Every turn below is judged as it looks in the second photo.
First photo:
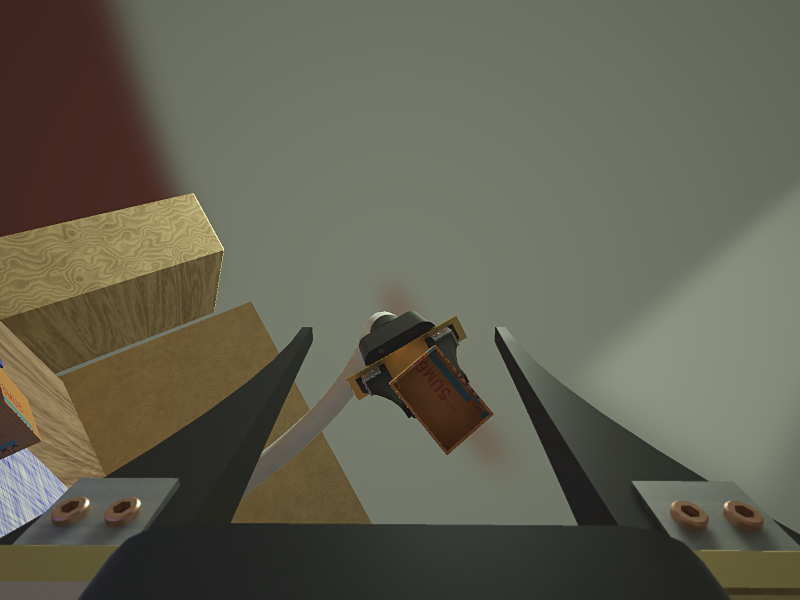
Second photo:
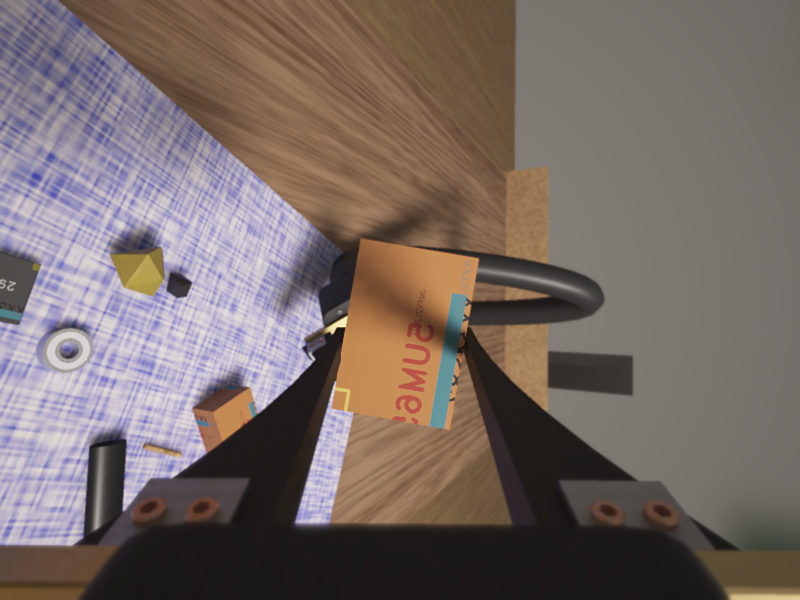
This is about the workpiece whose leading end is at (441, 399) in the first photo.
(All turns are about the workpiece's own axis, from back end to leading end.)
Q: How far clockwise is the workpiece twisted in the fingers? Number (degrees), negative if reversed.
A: +10
